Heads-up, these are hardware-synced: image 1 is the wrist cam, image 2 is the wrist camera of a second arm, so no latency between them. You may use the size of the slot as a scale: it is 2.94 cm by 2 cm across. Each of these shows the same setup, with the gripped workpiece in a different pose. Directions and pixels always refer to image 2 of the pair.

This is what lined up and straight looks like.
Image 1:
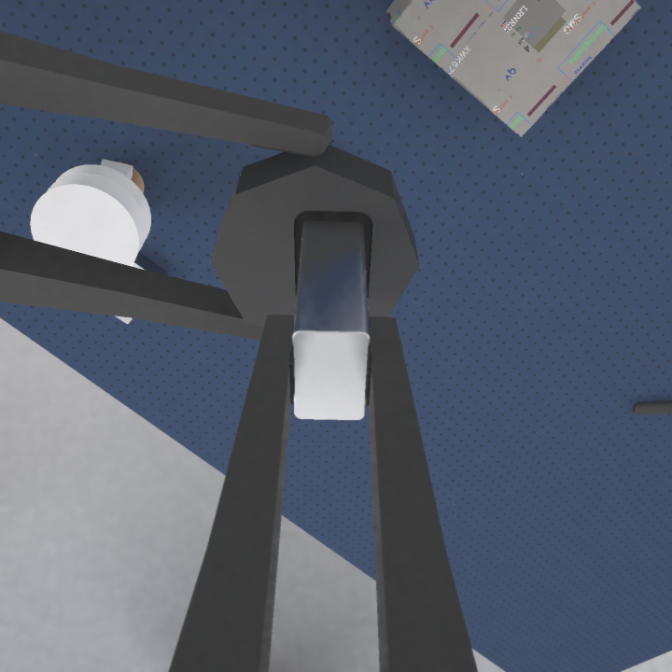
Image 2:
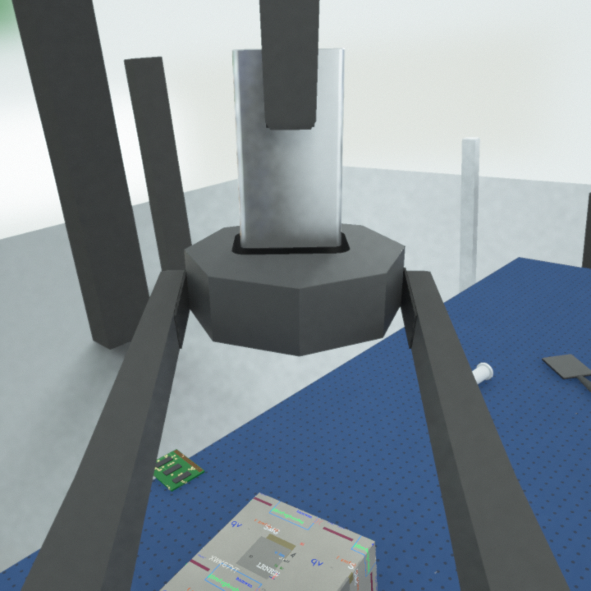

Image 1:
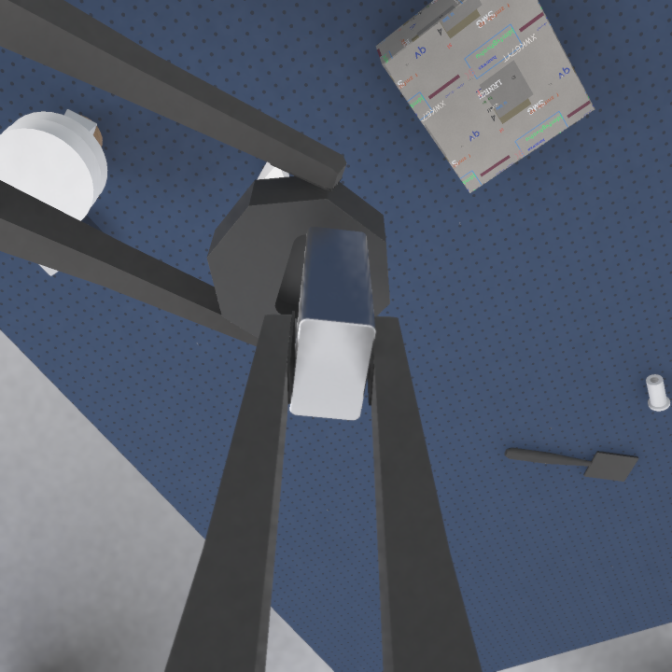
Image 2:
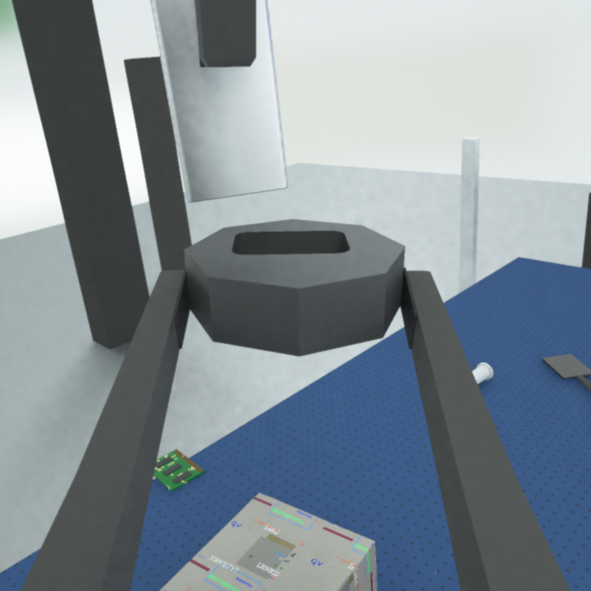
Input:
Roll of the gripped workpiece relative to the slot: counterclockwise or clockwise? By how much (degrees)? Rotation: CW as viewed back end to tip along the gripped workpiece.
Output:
counterclockwise, 10°

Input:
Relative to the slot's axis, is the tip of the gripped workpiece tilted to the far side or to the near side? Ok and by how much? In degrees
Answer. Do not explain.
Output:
far side, 1°

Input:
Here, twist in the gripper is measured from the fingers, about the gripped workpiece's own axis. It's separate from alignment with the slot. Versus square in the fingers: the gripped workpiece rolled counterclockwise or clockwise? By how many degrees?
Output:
clockwise, 6°

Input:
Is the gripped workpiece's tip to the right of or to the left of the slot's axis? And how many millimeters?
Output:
left, 13.4 mm

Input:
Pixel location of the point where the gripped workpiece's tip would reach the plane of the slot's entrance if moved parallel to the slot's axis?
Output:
(238, 242)

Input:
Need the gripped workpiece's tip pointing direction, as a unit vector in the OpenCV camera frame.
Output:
[0.10, 0.91, 0.40]

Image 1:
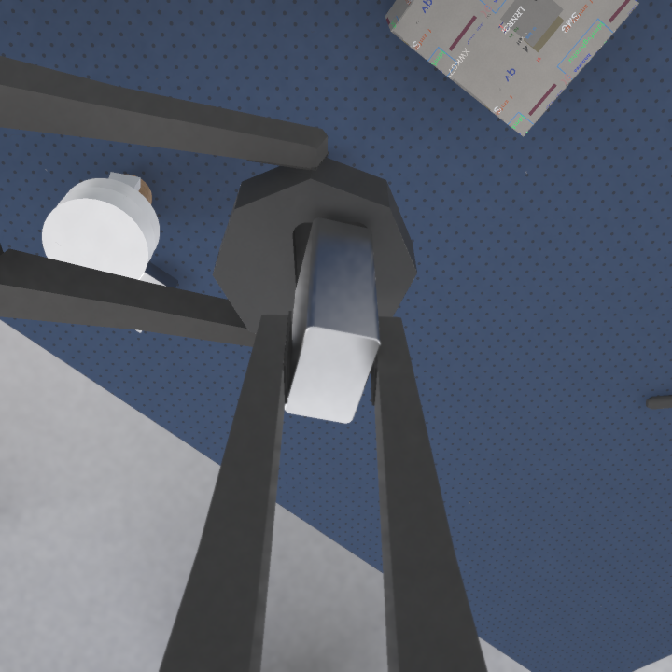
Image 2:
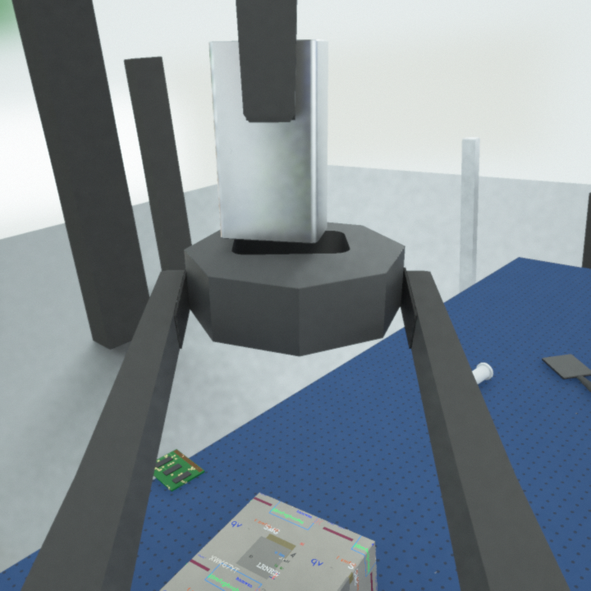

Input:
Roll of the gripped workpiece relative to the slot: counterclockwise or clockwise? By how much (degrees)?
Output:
clockwise, 15°

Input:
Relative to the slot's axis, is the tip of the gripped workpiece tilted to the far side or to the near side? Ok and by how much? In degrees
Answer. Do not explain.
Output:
0°

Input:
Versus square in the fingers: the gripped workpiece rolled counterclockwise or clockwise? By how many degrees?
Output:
clockwise, 13°

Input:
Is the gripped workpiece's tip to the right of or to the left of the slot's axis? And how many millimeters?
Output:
left, 3.9 mm

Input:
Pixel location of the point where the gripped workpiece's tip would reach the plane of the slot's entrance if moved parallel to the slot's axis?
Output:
(275, 242)

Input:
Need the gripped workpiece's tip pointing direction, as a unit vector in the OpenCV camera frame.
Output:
[0.01, 0.93, 0.38]
